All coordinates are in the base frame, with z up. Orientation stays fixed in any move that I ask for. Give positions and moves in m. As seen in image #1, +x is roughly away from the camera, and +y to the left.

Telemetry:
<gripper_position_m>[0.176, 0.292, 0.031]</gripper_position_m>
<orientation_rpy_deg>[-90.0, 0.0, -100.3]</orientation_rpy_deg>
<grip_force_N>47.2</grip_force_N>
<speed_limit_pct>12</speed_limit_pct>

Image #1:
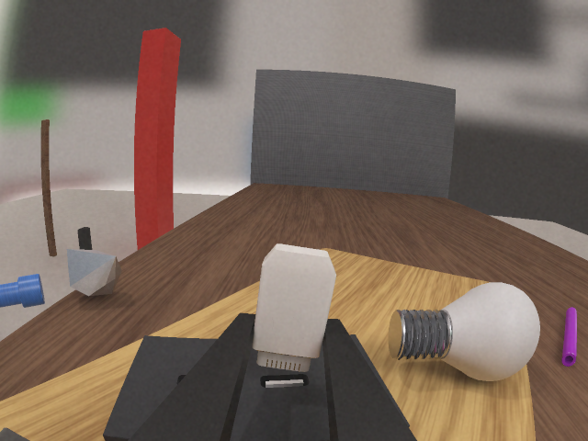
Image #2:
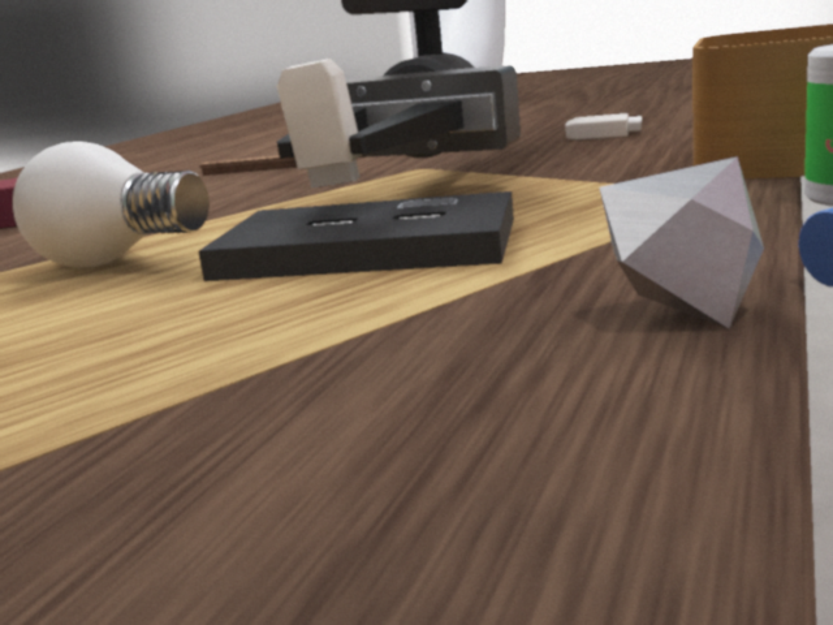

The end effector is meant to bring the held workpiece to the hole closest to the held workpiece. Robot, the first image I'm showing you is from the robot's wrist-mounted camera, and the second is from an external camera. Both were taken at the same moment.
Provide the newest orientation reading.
[-90.0, 0.0, -100.3]
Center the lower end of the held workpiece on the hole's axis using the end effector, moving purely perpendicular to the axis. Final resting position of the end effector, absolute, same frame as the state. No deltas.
[0.182, 0.290, 0.031]
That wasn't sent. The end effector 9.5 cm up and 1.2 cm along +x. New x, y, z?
[0.188, 0.292, 0.126]
